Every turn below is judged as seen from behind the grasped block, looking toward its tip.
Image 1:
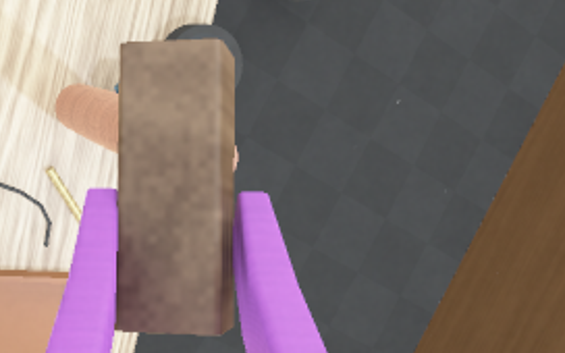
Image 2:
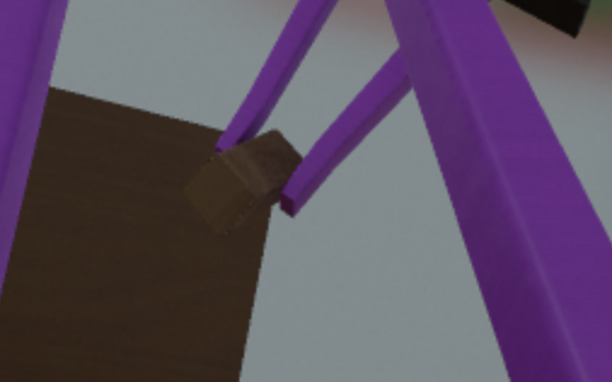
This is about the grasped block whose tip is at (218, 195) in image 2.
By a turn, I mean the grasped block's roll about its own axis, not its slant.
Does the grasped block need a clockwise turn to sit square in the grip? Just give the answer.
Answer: Yes
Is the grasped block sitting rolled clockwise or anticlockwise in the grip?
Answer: Anticlockwise
